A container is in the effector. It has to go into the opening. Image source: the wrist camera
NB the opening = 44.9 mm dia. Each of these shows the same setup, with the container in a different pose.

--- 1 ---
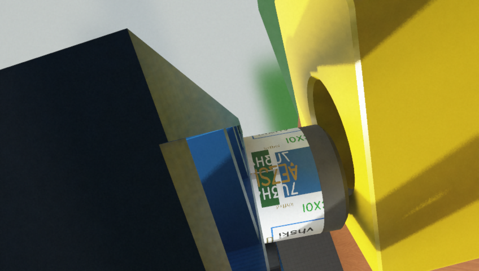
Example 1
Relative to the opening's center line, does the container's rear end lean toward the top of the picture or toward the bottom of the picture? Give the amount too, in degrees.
6° up
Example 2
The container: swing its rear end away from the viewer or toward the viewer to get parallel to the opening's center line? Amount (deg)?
5° away
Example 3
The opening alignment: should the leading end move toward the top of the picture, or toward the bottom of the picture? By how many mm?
15.4 mm up

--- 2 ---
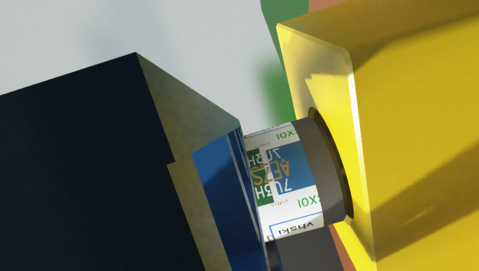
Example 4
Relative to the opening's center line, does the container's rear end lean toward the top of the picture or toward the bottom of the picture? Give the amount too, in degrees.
0°
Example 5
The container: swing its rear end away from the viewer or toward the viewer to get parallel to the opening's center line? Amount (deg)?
0°
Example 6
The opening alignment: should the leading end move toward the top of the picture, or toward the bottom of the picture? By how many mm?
0.7 mm up

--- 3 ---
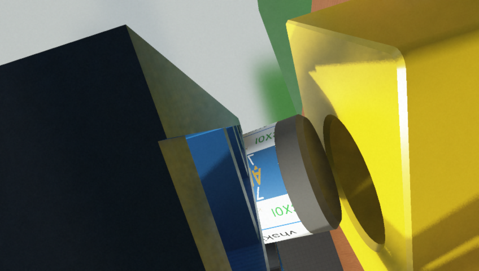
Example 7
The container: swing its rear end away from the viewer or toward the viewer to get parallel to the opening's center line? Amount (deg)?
19° toward
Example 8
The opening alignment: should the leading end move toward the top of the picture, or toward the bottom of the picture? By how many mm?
6.8 mm down

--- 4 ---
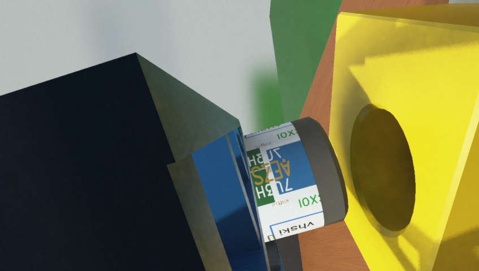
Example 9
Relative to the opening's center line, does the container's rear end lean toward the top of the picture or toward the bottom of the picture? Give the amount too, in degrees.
12° down
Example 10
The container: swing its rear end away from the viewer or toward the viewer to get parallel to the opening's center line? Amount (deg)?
5° toward
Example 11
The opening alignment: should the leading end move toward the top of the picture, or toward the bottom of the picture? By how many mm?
2.4 mm down

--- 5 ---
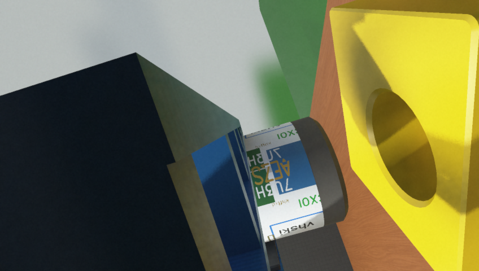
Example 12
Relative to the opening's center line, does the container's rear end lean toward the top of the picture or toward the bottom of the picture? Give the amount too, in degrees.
0°
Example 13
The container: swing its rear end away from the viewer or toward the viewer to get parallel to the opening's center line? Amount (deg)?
0°
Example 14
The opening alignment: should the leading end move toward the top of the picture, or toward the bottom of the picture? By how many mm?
0.0 mm

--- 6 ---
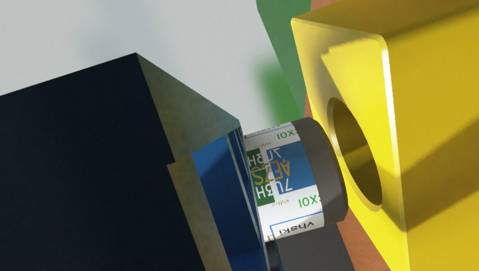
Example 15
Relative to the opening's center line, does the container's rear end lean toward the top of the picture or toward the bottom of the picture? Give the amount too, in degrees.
2° up
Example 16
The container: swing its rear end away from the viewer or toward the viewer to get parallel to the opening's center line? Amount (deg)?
1° away
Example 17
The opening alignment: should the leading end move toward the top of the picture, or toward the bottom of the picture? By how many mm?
2.0 mm up

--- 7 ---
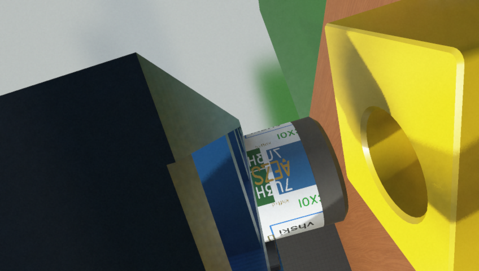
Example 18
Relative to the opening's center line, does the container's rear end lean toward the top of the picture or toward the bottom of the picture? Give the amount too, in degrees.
0°
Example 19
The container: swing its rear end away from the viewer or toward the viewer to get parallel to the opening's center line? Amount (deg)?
0°
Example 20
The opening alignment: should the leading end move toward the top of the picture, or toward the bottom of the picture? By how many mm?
5.5 mm down

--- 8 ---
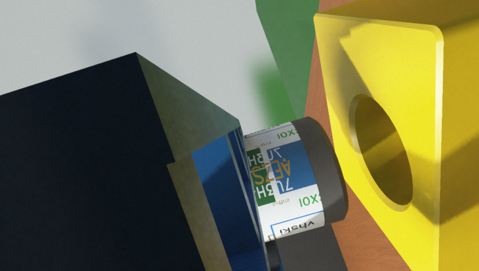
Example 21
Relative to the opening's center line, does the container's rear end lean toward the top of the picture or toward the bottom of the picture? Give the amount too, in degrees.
0°
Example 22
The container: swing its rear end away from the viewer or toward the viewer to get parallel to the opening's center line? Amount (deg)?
0°
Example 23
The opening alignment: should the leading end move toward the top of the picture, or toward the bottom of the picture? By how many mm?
0.0 mm
